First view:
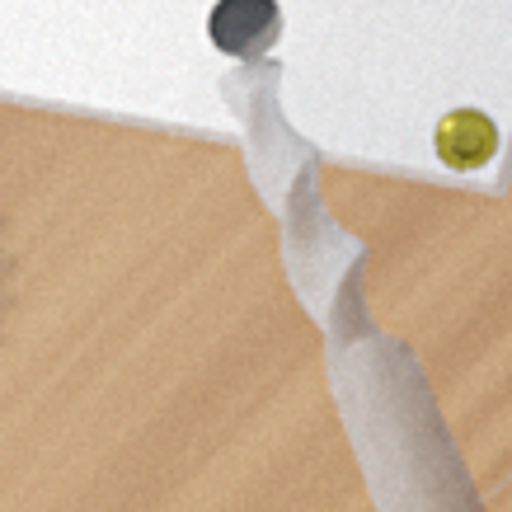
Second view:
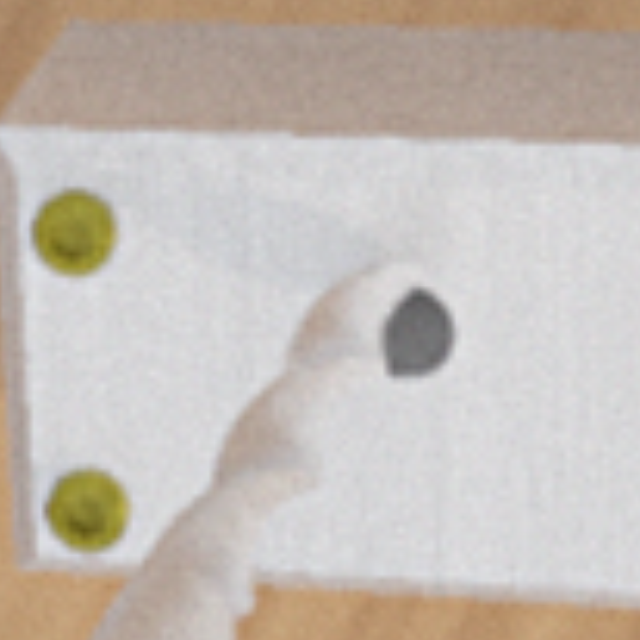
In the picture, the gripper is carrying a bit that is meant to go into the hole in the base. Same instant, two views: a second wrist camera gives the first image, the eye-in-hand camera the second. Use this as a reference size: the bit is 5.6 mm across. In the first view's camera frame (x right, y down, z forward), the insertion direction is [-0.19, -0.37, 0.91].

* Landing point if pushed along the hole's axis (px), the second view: (383, 276)
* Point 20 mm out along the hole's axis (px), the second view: (357, 476)
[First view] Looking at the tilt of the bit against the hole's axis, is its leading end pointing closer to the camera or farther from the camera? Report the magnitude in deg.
Closer, 2 deg
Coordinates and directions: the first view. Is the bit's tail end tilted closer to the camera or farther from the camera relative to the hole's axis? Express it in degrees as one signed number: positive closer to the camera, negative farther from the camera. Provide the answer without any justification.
-2
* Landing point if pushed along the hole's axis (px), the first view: (248, 65)
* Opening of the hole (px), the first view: (245, 23)
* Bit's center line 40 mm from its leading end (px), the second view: (185, 604)
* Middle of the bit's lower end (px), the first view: (250, 74)
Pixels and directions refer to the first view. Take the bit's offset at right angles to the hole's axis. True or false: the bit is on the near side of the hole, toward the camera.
False
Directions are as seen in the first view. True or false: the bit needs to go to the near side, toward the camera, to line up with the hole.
True
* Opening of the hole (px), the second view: (404, 331)
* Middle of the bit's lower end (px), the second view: (379, 286)
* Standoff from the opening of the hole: 1.6 mm
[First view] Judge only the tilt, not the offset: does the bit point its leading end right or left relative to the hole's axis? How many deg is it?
Left, 5 deg
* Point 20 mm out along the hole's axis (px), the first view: (270, 143)
